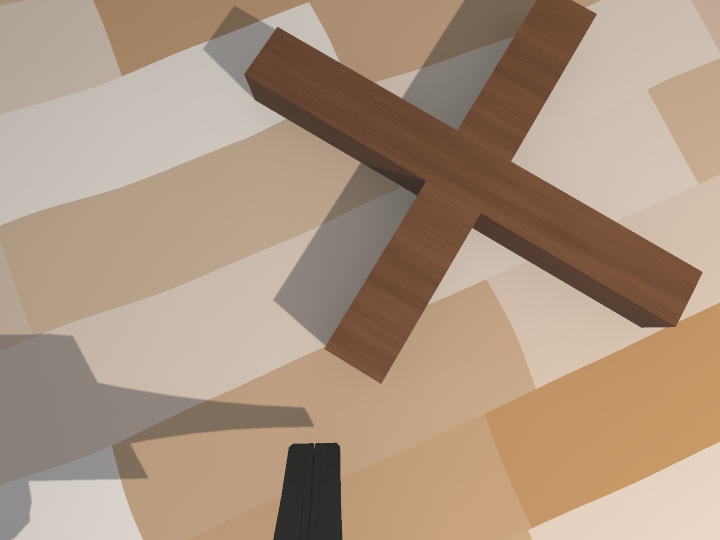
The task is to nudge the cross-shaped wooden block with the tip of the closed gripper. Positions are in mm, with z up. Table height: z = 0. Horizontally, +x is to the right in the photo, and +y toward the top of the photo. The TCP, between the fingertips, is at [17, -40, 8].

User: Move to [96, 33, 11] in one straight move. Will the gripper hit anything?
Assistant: Yes.
